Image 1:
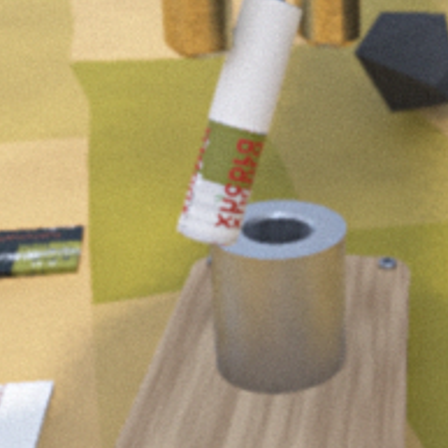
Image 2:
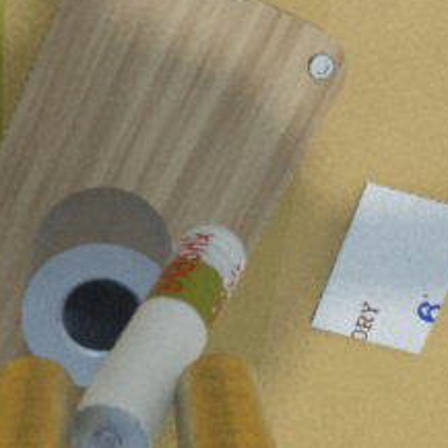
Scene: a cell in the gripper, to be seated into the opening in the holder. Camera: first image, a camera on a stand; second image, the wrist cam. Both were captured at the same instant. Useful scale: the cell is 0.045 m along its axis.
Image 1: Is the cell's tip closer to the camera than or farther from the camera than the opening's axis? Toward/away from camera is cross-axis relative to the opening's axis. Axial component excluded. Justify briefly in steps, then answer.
Image 1: tip at [206, 237], opening at [278, 228]
Image 2: tip at [213, 252], opening at [100, 318]
Let g be the gap along the axis, d the offset away from image 1's camera, and s the offset to the right in image 1
s ≈ -13.2 mm
In image 1 it looks -1.3 mm out along the axis: 0.9 g + 0.43 d + 0.01 s = -1.3
In image 2 it looks -10.8 mm out along the axis: 0.42 g + 0.89 d - 0.19 s = -10.8
Solving: g = 7.5 mm, d = -18.5 mm
Answer: Closer

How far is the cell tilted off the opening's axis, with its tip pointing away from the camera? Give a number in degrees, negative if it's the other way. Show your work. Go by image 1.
If it were straight, the cell would be seen about 64° from end-on
It's seen about 81° from end-on
Its back end leans 81 - 64 = 17° farther from the camera, so its tip points closer to the camera
Answer: -17

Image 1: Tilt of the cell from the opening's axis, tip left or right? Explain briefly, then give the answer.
Tip at [206, 237]
30 mm back along its center line: [252, 76]
If it were straight, that would be at [198, 77]
The difference has a component of 53.8 px right
At about 6.05 px/mm, that's 53.8 / 6.05 = 8.9 mm
Its back end leans asin(8.9 / 30) = 17° that way, so its tip points left
Answer: Left
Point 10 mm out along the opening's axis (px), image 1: [277, 182]
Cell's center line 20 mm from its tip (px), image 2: [172, 325]
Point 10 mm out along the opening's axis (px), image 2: [99, 344]
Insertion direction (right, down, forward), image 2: [0.01, -0.42, 0.91]
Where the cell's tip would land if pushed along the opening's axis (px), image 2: [209, 234]
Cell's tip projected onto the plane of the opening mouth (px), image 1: [208, 276]
